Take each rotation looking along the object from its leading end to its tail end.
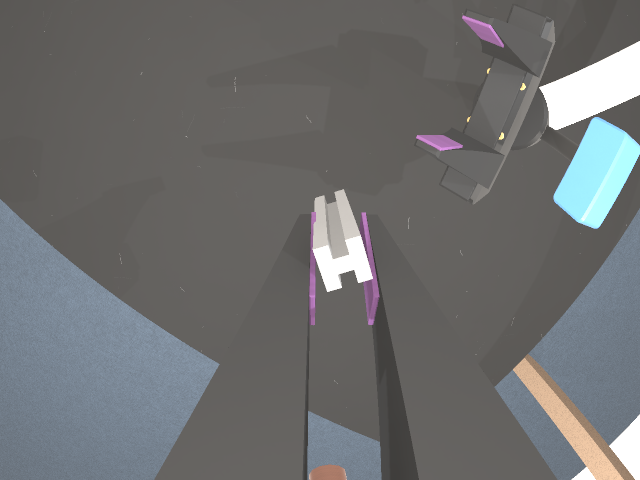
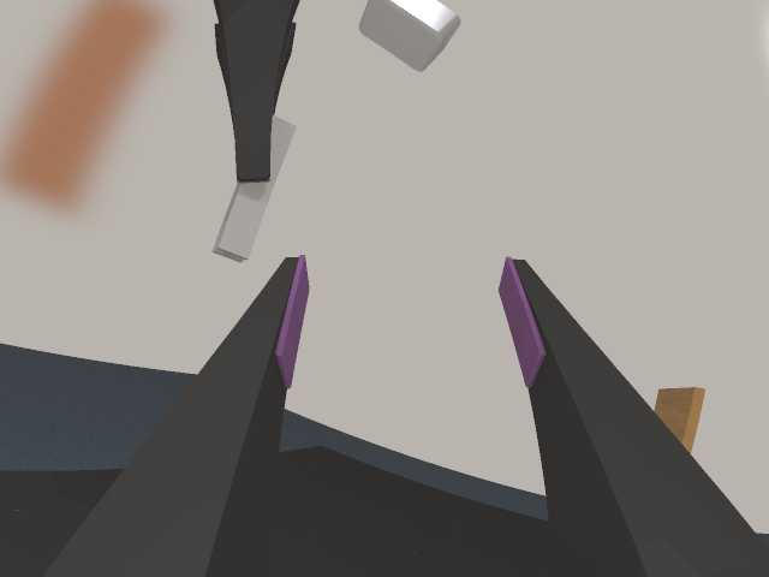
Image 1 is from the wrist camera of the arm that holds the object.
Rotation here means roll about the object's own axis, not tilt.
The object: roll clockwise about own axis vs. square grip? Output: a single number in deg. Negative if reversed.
+18.0
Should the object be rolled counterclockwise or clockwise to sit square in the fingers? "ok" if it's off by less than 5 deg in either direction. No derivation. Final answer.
counterclockwise
